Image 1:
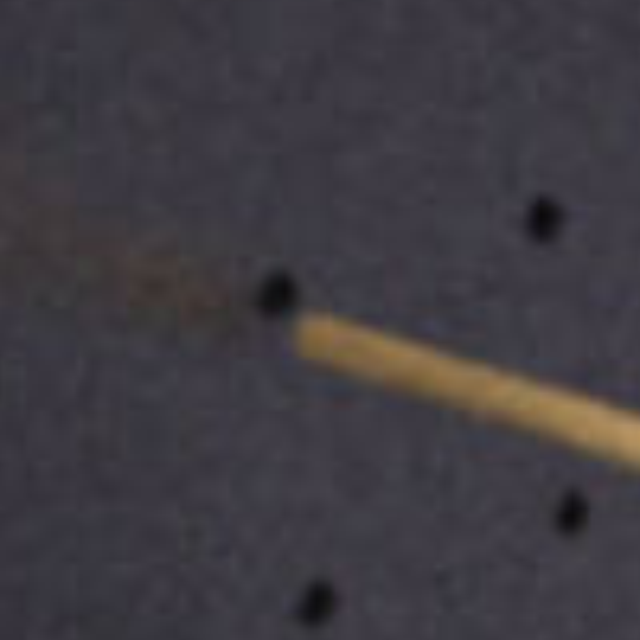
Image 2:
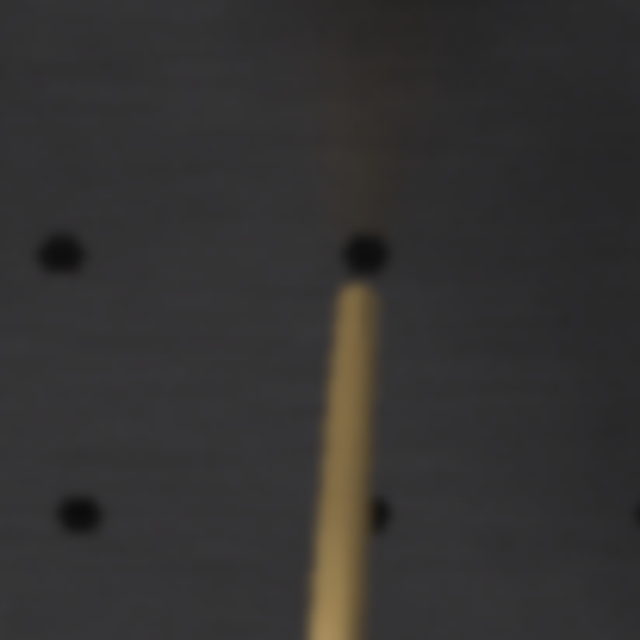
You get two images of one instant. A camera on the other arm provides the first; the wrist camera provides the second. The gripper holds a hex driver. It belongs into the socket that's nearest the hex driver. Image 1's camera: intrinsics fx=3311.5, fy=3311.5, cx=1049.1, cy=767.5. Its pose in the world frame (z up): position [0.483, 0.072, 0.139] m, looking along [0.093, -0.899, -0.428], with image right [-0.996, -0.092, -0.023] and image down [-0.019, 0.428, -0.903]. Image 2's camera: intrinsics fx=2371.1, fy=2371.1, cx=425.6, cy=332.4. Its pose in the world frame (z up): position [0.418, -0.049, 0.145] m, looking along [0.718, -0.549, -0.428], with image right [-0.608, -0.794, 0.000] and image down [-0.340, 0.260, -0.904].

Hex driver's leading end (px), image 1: (312, 336)
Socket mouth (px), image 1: (279, 296)
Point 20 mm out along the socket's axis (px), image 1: (453, 351)
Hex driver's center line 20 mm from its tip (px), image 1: (489, 394)
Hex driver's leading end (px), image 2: (357, 301)
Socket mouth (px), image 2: (366, 256)
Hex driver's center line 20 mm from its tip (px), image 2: (350, 417)
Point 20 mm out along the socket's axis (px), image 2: (360, 365)
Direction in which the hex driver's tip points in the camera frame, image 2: [0.00, -0.43, 0.90]
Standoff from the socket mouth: 4.4 mm
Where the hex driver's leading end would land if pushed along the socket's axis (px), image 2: (359, 279)
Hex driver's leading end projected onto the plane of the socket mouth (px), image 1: (276, 324)

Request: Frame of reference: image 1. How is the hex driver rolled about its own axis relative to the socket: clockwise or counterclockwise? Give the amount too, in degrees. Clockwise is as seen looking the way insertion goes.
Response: Can't tell exactly from this view: somewhere between 11 degrees counterclockwise and 48 degrees counterclockwise. A closer look or another angle would help.

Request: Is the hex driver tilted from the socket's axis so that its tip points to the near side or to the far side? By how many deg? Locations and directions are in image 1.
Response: 0 degrees

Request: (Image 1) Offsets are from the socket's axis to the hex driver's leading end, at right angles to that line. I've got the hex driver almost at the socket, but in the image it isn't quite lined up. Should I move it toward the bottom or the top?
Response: top

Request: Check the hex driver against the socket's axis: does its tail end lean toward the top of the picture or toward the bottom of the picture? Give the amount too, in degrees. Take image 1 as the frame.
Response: 0 degrees
